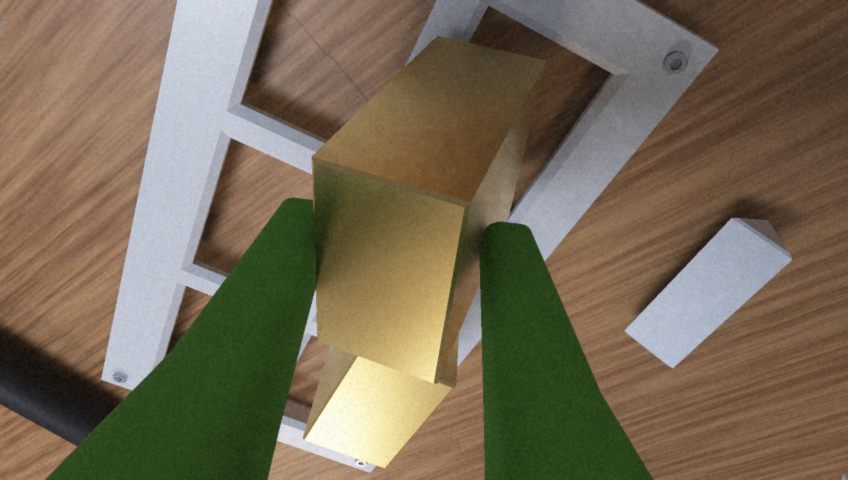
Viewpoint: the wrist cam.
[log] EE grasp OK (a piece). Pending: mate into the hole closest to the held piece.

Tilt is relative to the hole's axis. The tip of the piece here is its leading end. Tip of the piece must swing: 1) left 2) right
1
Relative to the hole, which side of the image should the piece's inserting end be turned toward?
Left
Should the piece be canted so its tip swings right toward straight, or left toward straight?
Left
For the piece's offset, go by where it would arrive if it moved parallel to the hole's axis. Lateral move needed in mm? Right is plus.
4.1 mm
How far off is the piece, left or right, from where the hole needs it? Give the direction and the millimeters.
4.1 mm left
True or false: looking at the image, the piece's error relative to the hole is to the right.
False
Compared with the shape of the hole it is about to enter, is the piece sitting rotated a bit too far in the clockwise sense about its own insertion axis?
No
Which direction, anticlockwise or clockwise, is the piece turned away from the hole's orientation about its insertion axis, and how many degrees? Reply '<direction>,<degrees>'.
anticlockwise,19.8
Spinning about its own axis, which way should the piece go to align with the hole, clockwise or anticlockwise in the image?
It should go clockwise.
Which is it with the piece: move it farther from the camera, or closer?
Move it farther from the camera, 3.2 mm.
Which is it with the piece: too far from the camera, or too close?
Too close to the camera, 3.2 mm.
